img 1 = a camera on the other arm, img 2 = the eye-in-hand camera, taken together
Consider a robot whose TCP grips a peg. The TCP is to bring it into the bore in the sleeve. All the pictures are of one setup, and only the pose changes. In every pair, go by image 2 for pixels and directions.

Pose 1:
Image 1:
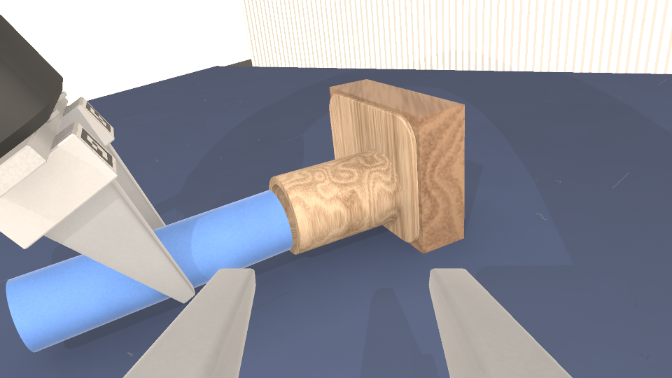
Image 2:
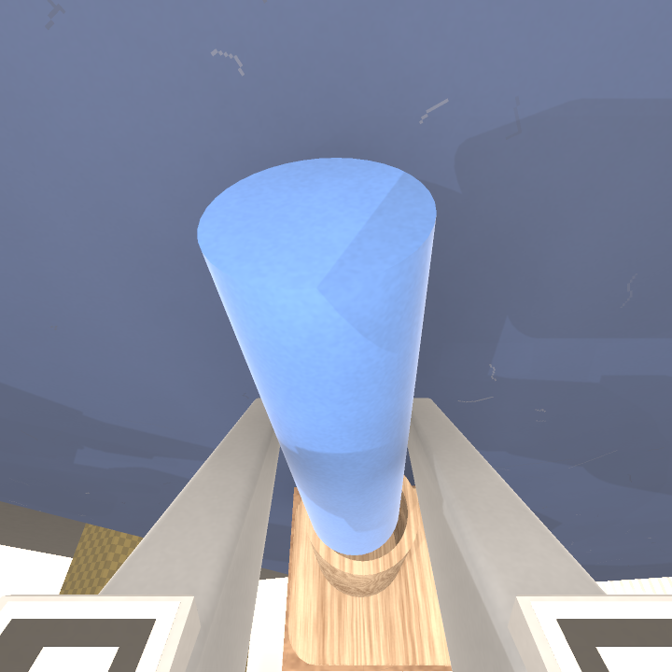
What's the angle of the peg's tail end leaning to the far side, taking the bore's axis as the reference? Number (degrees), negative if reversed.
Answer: 2
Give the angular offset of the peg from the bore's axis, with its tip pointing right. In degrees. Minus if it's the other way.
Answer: 3
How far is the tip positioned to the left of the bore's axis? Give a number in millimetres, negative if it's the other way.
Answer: 2.2
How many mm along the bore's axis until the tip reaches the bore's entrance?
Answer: 3.4 mm

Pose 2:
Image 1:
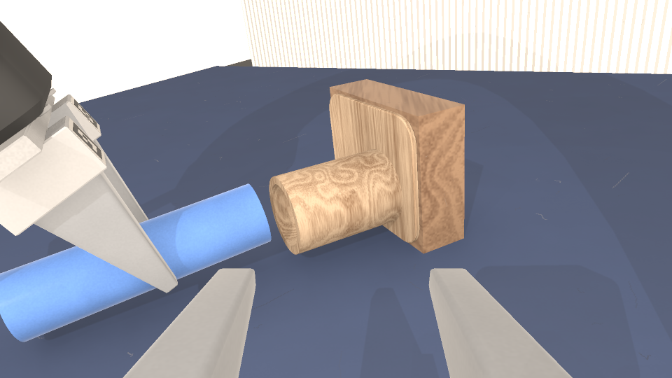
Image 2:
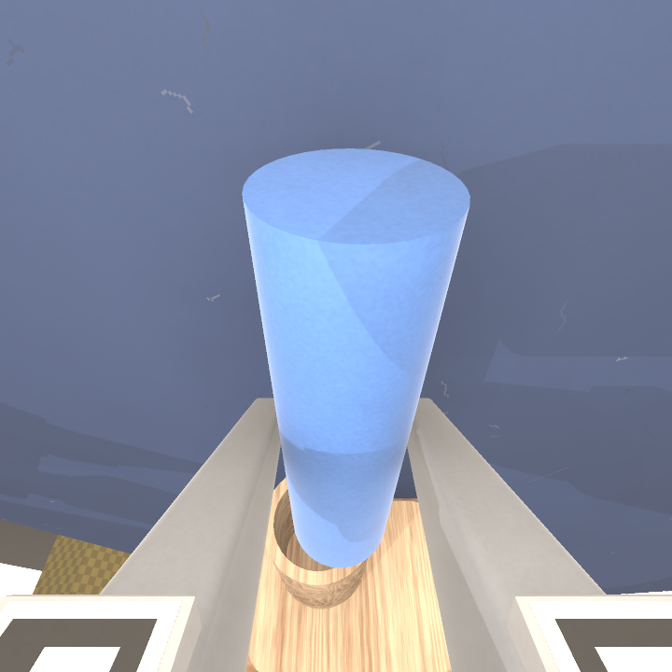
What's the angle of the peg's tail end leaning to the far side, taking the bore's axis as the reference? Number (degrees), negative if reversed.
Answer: 5
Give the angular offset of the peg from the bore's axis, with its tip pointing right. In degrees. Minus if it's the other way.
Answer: -1
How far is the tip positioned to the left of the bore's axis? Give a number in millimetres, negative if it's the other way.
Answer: -6.3
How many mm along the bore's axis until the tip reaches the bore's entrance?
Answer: 9.3 mm

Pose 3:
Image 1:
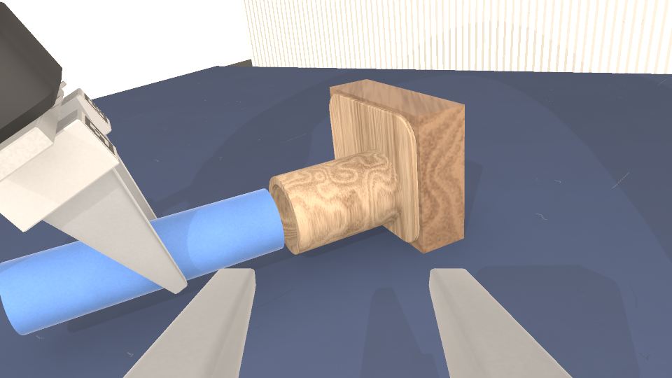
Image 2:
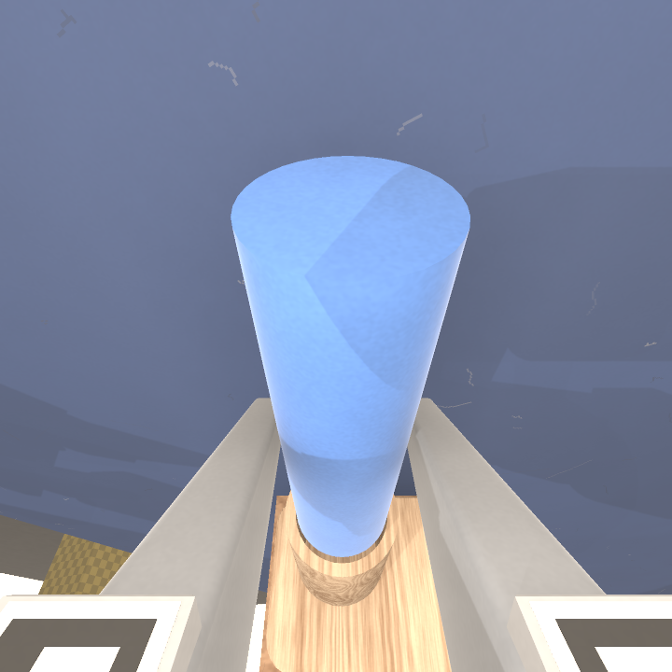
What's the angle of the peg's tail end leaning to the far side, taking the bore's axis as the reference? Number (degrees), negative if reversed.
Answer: 0
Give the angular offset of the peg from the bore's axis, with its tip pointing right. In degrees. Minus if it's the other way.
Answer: 0
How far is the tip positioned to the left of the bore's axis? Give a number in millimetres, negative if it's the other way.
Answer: 0.1
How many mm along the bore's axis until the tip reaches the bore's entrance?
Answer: 5.4 mm
